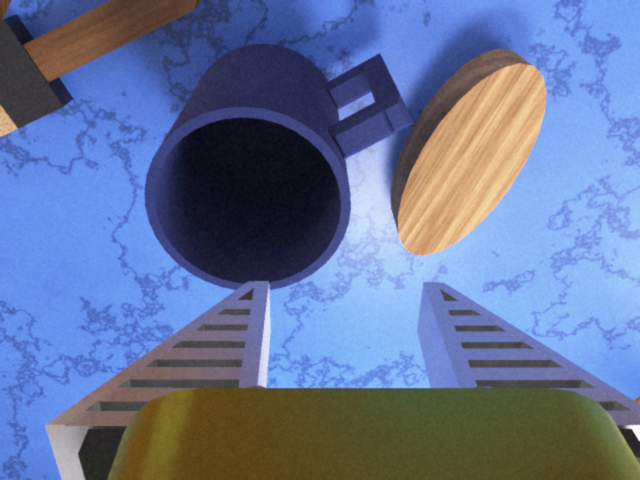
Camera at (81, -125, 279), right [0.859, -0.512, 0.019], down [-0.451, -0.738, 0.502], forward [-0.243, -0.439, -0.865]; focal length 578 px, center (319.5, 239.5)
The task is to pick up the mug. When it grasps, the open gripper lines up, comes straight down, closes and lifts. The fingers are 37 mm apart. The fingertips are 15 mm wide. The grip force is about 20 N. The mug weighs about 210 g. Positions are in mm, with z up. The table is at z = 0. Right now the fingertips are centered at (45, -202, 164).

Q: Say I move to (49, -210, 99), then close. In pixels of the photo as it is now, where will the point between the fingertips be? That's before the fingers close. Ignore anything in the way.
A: (357, 203)

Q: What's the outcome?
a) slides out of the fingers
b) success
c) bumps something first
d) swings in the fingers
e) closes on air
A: e

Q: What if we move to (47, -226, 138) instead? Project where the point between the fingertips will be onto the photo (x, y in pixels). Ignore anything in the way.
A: (385, 305)

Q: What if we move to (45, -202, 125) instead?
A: (338, 229)
